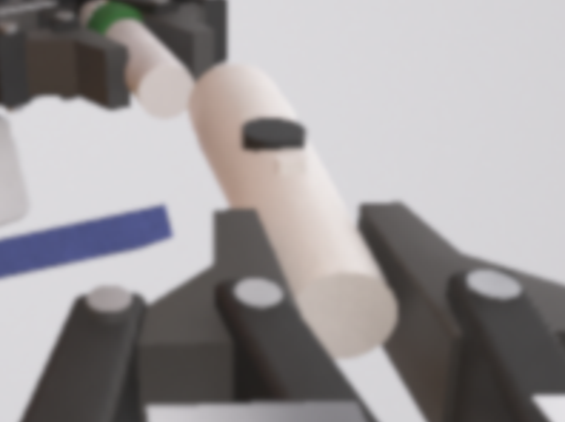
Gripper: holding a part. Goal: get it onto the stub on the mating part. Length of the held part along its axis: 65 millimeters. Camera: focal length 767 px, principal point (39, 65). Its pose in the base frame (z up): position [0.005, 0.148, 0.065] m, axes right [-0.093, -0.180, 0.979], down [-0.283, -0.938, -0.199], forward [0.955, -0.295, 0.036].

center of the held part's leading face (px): (232, 105)
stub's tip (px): (166, 92)
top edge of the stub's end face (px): (168, 64)
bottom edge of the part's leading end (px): (228, 146)
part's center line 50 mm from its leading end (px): (305, 245)
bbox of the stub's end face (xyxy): [138, 64, 194, 119]
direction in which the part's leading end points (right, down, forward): [0.04, -0.32, 0.95]
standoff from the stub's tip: 11.7 mm
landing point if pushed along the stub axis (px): (213, 86)
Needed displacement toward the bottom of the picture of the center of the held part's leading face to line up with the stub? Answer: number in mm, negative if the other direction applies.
+0.9
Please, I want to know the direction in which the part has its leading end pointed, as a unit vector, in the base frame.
[0.99, 0.01, 0.14]
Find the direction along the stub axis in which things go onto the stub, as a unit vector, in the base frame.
[1.00, 0.00, -0.01]
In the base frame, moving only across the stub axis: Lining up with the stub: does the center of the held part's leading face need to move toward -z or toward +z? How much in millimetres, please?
-z, 9.8 mm
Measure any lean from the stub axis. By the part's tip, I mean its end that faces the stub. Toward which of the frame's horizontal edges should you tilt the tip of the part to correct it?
Toward the bottom edge
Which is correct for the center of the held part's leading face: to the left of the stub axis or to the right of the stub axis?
right
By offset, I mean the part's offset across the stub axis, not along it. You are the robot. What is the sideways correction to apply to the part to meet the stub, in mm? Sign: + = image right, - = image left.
-9.8 mm
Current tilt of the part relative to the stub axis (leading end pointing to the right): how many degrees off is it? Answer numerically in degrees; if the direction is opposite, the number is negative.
+8
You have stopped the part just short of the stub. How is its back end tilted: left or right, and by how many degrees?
Left, 8°
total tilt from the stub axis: 8°
